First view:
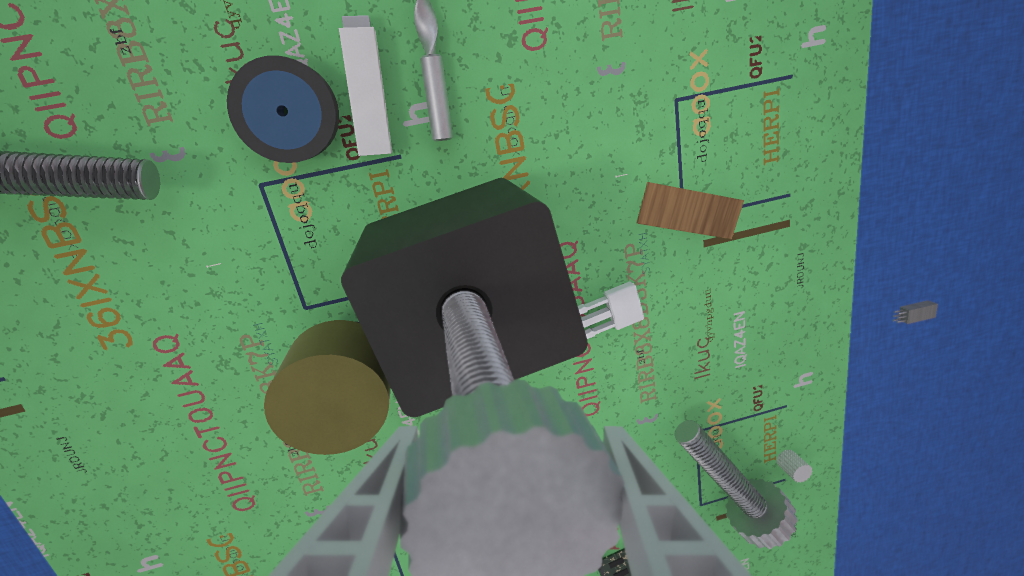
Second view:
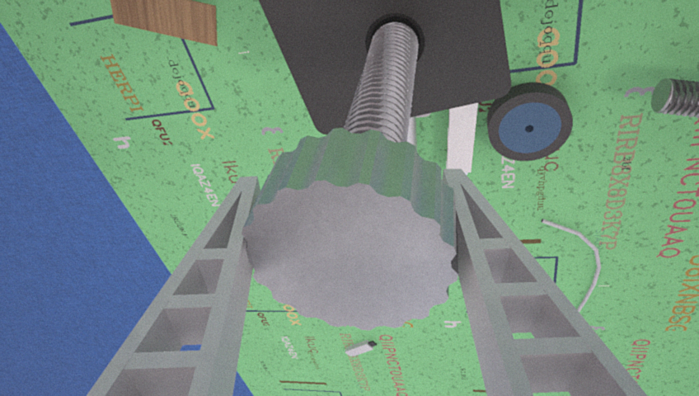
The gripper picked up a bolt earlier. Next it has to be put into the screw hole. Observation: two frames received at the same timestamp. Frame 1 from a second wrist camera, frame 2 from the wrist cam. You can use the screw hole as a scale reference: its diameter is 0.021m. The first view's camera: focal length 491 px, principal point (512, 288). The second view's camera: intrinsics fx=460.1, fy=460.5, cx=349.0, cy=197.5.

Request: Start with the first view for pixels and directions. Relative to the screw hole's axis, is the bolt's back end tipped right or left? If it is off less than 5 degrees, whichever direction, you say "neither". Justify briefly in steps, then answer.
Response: Tip at (464, 311)
50 mm back along its center line: (477, 363)
If it were straight, that would be at (477, 363)
The difference has a component of 0.1 px left
At about 2.91 px/mm, that's 0.1 / 2.91 = 0.0 mm
Its back end leans asin(0.0 / 50) = 0° that way
Final answer: neither
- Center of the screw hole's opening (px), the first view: (464, 312)
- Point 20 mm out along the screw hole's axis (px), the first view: (469, 330)
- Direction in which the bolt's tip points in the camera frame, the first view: [-0.18, -0.32, 0.93]
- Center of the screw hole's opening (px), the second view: (394, 43)
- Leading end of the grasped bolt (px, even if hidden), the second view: (395, 44)
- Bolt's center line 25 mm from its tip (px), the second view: (389, 70)
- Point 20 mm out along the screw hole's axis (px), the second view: (390, 63)
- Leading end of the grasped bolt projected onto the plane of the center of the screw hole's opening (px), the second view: (395, 44)
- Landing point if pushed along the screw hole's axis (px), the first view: (464, 311)
